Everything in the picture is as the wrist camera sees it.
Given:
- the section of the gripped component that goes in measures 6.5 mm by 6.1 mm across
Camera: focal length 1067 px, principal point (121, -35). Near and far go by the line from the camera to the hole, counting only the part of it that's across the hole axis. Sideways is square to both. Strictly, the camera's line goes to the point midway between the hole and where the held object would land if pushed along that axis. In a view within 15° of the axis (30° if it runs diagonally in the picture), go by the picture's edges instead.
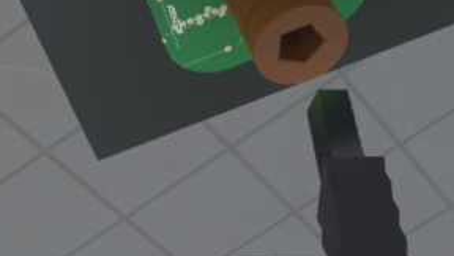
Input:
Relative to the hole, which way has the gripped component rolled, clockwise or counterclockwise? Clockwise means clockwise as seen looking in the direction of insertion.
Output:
clockwise
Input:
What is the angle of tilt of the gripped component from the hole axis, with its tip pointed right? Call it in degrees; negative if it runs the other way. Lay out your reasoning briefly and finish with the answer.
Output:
Tip at (330, 103)
20 mm back along its center line: (356, 218)
If it were straight, that would be at (389, 212)
The difference has a component of 31.9 px left
At about 8.37 px/mm, that's 31.9 / 8.37 = 3.8 mm
Its back end leans asin(3.8 / 20) = 11° that way, so its tip points right
Answer: 11
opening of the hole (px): (301, 45)
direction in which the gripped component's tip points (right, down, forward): [0.00, -0.58, 0.81]
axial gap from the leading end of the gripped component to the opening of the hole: 12.6 mm
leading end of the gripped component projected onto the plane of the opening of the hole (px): (299, 46)
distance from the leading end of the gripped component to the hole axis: 0.3 mm
